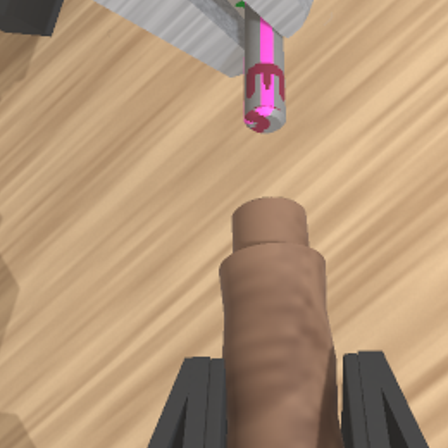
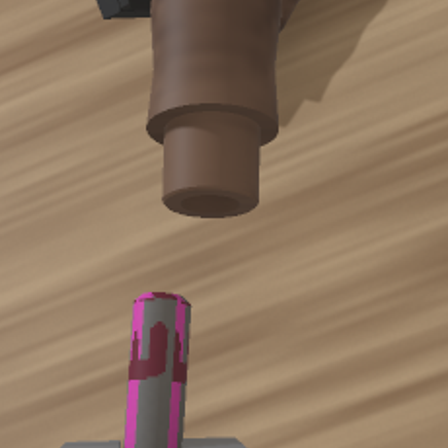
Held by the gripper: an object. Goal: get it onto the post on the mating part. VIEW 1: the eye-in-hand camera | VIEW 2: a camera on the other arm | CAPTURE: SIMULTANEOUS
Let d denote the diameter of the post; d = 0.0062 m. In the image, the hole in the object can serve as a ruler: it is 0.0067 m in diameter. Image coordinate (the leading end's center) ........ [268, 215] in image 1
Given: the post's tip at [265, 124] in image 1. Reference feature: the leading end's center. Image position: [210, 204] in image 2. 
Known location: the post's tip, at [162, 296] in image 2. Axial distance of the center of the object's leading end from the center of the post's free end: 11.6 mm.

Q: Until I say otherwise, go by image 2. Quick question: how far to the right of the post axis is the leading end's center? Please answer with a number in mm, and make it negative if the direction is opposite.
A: 4.5
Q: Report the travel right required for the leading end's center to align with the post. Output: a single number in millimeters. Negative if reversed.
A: -4.5
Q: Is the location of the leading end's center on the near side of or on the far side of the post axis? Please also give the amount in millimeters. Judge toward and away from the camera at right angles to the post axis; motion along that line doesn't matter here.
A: 4.8 mm to the far side
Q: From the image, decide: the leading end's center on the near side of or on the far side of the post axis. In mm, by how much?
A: 4.8 mm to the far side
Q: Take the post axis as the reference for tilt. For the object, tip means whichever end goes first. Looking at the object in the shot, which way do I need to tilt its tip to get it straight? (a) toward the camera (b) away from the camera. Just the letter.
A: b
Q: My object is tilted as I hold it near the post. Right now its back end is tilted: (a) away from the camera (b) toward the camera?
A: a
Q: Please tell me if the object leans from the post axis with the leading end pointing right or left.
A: Right
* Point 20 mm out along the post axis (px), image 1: [266, 245]
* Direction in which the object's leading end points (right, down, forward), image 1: [-0.09, -0.80, 0.59]
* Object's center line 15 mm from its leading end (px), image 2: [213, 75]
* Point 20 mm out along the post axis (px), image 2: [174, 112]
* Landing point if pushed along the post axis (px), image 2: [203, 307]
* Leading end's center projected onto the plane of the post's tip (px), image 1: [267, 149]
